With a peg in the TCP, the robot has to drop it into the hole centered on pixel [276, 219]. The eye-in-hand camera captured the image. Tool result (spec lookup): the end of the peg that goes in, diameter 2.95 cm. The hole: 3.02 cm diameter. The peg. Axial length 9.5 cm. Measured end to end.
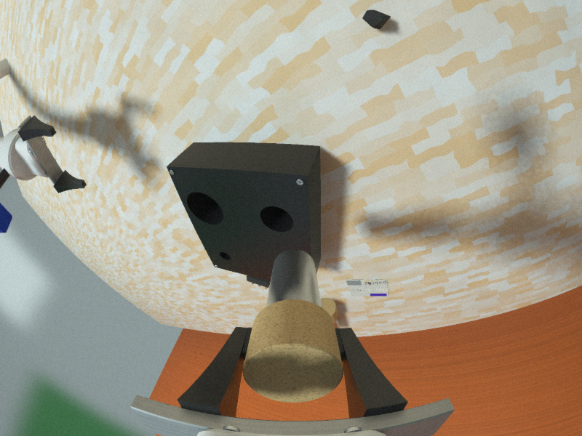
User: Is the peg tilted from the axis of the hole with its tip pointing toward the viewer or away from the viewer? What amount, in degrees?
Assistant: away, 33°

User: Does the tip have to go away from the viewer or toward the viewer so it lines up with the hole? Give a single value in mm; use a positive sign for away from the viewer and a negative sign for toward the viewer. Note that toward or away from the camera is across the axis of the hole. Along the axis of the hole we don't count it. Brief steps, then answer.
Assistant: Tip at [294, 268], hole at [276, 219]
Gap along the axis ≈ 45.6 mm
Pushed straight in, it lands at [309, 223]
Its miss has a component of 8.9 px toward the viewer
Scale that way ≈ 0.8 px/mm
Offset = 8.9 / 0.8 = 11.1 mm
Final answer: 11.1

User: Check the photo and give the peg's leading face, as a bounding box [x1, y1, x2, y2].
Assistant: [273, 249, 314, 285]

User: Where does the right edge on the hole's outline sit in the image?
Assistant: [292, 226]

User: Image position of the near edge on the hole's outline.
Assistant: [280, 208]

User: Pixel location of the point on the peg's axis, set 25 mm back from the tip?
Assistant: [293, 286]

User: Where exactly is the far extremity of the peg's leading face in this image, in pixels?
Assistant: [287, 285]

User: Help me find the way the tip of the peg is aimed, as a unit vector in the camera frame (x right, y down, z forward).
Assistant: [0.02, -0.26, 0.97]

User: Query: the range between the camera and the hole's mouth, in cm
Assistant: 21.1 cm
